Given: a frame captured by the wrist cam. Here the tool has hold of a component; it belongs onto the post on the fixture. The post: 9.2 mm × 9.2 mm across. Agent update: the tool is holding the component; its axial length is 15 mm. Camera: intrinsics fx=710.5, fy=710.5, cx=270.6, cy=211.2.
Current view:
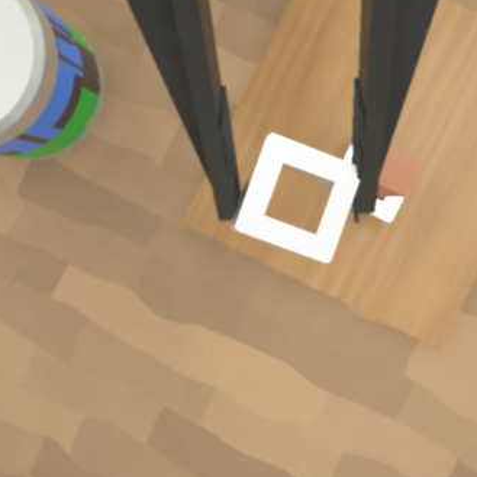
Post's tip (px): (395, 169)
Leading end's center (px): (287, 199)
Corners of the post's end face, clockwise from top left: (386, 142), (422, 160), (404, 196), (368, 179)
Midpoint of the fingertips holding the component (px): (296, 207)
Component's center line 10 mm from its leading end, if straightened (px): (287, 199)
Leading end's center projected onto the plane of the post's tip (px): (288, 200)
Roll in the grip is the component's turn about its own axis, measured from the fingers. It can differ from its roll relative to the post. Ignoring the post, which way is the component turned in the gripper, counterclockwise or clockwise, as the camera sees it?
It's turned clockwise in the gripper.
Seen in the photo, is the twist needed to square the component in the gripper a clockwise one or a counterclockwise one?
It's a counterclockwise twist.
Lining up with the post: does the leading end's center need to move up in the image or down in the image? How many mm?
Up, 6.8 mm
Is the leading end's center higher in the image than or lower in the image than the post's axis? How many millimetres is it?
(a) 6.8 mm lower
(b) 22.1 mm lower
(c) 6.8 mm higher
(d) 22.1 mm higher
a
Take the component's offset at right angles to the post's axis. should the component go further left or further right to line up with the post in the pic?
further right
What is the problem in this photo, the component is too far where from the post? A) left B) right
A
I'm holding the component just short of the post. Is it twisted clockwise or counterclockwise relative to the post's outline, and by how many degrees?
Counterclockwise, 5.9 degrees.
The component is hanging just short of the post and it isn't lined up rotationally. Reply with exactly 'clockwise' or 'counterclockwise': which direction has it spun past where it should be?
counterclockwise
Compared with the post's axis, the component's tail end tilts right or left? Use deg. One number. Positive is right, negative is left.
9.8
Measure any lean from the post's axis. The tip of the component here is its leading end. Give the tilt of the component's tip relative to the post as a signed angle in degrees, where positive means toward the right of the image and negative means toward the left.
-9.8°
